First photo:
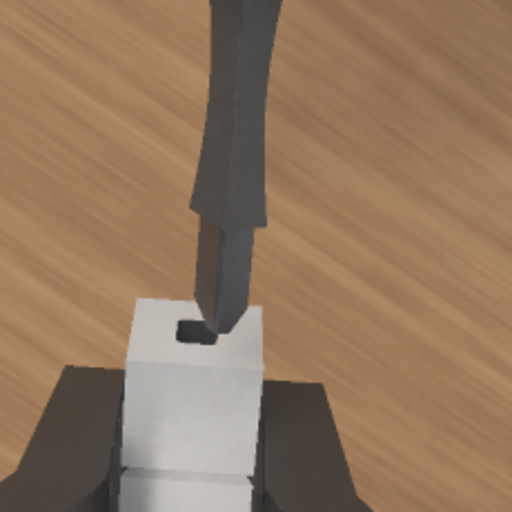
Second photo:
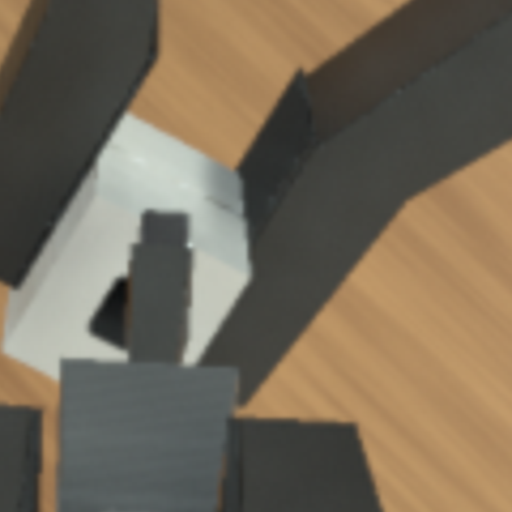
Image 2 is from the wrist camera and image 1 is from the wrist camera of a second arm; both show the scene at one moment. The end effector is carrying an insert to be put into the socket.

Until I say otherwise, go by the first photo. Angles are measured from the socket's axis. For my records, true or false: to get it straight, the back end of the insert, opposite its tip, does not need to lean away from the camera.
True

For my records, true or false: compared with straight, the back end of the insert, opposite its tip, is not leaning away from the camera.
False

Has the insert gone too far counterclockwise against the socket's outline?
Yes

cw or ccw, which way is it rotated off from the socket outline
ccw

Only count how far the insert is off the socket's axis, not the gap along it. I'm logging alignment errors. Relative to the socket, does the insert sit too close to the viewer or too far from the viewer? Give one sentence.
It sits too close to the viewer.

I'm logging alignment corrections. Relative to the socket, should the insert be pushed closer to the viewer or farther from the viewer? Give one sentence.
It should be pushed farther from the viewer.

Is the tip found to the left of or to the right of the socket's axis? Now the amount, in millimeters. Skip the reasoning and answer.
right, 2.1 mm
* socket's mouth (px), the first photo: x=197, y=331
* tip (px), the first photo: x=218, y=330
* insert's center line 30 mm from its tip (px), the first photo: x=244, y=8
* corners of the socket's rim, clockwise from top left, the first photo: x=177, y=318, x=218, y=321, x=217, y=345, x=175, y=342
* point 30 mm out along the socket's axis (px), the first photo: x=217, y=43
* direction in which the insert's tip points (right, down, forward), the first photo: [-0.07, 0.95, 0.32]
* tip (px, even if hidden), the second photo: x=165, y=224
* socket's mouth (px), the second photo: x=125, y=314
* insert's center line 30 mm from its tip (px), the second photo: x=147, y=430
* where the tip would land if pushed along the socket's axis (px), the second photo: x=165, y=201
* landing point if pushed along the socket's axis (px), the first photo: x=214, y=376

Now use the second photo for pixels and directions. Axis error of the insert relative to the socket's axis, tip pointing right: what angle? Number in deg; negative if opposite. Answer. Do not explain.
+3

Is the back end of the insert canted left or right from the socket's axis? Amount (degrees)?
left, 3°
